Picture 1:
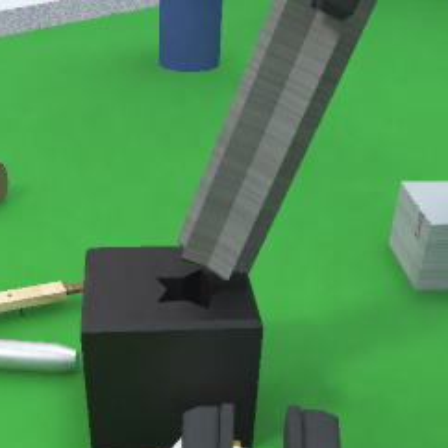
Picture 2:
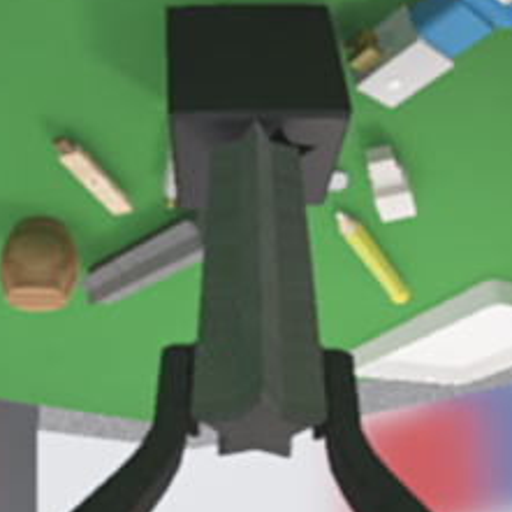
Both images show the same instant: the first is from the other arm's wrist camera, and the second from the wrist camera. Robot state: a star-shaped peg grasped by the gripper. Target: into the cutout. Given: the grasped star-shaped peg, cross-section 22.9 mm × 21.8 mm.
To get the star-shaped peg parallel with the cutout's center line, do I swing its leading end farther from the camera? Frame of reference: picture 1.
Yes

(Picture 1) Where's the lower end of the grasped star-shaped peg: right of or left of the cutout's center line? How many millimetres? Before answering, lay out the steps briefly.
Leading end at (209, 262), cutout at (191, 288)
Gap along the axis ≈ 4.4 mm
Pushed straight in, it lands at (209, 276)
Its miss has a component of 17.4 px right
Scale that way ≈ 3.53 px/mm
Offset = 17.4 / 3.53 = 4.9 mm
So: 4.9 mm right

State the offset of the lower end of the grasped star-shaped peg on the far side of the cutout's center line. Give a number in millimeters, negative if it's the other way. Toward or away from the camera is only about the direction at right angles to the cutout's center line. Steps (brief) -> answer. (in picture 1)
Picture 1: leading end at (209, 262), cutout at (191, 288)
Picture 2: leading end at (254, 156), cutout at (275, 154)
Let g be the gap along the axis, d the offset away from picture 1's camera, and s the offset to the right in picture 1
s ≈ 4.9 mm
In picture 1 it looks 7.2 mm out along the axis: 0.88 g + 0.48 d - 0.01 s = 7.2
In picture 2 it looks -5.7 mm across the axis (right is positive): -0.97 d + 0.25 s = -5.7
Solving: g = 4.3 mm, d = 7.1 mm
So: 7.1

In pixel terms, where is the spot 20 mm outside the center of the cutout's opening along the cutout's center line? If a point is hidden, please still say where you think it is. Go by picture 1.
(192, 220)

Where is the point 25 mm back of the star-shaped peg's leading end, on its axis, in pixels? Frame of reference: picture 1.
(246, 178)

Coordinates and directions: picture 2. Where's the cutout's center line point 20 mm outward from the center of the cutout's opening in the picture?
(282, 216)

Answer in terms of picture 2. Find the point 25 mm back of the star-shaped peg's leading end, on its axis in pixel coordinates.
(255, 213)

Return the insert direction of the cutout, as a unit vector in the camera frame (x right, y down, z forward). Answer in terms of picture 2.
[-0.04, -0.96, 0.27]

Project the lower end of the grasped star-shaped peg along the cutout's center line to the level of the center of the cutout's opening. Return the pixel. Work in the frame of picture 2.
(252, 143)

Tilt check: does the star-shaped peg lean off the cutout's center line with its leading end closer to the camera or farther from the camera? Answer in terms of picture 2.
Farther
